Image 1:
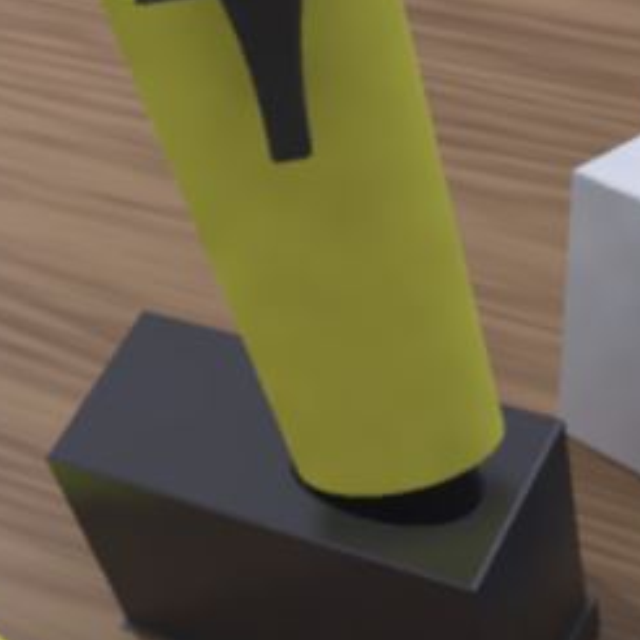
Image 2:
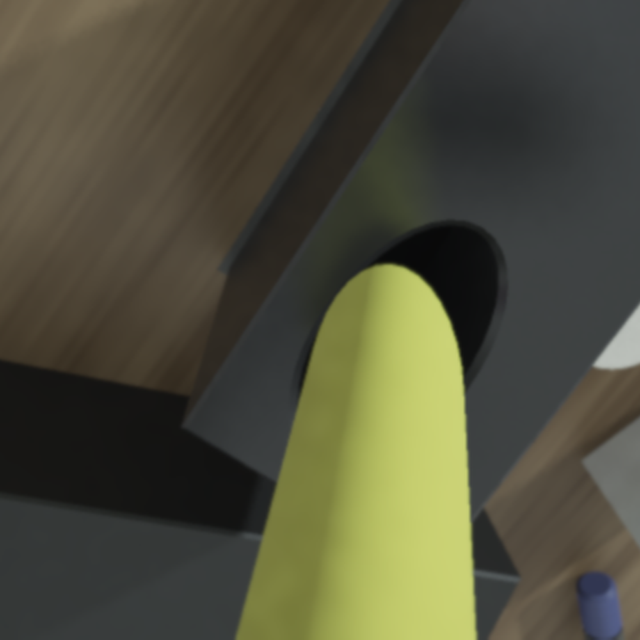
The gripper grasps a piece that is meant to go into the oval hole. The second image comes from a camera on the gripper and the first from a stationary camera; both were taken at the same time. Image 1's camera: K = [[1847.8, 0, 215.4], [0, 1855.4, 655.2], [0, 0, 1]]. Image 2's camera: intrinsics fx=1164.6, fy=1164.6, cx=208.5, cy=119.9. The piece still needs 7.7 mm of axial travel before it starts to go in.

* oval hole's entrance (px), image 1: (385, 474)
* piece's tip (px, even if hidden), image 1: (400, 450)
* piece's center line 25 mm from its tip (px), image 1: (372, 365)
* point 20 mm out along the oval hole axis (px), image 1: (366, 403)
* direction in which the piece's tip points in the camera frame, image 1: [0.27, 0.46, 0.85]
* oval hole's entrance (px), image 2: (395, 349)
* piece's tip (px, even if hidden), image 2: (384, 405)
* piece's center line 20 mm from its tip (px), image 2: (375, 488)
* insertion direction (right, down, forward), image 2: [0.12, -0.24, 0.96]
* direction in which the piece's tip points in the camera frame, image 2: [0.19, -0.20, 0.96]
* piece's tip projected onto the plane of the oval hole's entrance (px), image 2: (382, 376)
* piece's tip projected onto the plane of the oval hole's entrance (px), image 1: (407, 476)
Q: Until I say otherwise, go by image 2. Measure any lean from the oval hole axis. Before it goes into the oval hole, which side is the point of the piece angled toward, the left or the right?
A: It's angled toward the right.
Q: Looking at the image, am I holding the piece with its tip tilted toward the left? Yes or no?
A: No
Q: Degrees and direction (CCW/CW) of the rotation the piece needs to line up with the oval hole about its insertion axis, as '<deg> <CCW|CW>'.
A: 30 CW
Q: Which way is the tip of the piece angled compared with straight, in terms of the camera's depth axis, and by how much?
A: Away from the camera, 3°
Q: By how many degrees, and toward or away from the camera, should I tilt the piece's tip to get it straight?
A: 3 degrees, toward the camera.
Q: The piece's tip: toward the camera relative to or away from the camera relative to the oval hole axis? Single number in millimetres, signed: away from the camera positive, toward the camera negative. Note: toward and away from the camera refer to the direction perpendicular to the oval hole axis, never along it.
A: 4
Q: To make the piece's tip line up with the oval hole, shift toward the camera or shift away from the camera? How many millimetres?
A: 4 mm toward
